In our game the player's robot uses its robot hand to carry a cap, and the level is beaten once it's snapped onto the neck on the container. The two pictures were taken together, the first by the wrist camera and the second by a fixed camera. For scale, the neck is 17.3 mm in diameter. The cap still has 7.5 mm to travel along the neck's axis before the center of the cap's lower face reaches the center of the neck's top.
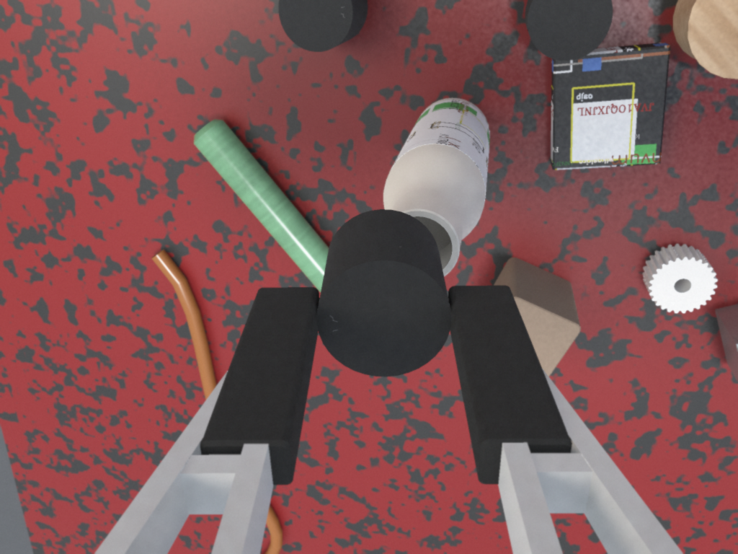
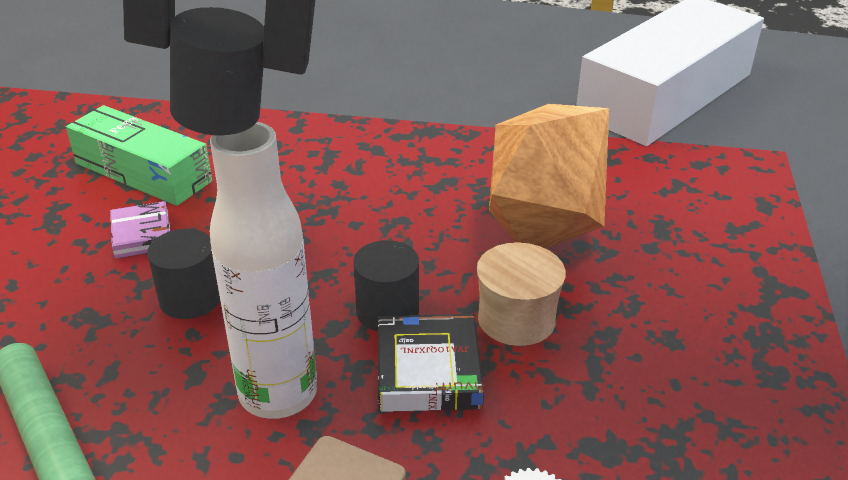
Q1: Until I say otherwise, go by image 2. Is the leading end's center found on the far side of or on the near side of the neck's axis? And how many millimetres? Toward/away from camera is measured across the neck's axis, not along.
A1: Far side, 1.7 mm
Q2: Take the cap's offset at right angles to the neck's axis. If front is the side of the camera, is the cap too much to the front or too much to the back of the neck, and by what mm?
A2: Too much to the back, 1.7 mm.
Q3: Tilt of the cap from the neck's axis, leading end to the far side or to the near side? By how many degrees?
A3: Far side, 3°
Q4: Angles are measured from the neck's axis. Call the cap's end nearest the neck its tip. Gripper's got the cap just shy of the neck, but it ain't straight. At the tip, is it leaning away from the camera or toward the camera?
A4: Away
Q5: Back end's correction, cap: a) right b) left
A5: b
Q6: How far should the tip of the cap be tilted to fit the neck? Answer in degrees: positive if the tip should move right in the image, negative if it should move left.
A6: +9°
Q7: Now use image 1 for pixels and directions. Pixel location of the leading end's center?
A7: [383, 261]
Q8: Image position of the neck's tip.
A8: [418, 247]
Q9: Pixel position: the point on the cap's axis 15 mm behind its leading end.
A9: [383, 296]
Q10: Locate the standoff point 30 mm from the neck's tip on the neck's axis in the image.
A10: [397, 318]
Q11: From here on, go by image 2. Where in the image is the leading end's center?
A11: [215, 111]
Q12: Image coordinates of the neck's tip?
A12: [242, 136]
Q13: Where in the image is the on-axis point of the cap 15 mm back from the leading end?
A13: [217, 60]
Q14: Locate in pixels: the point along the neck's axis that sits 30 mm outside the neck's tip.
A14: [228, 31]
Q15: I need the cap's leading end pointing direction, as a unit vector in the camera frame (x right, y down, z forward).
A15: [-0.17, 0.77, 0.62]
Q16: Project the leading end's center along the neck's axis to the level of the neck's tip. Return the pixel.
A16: [219, 136]
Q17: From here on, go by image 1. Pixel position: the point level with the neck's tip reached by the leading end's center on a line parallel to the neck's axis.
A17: [389, 246]
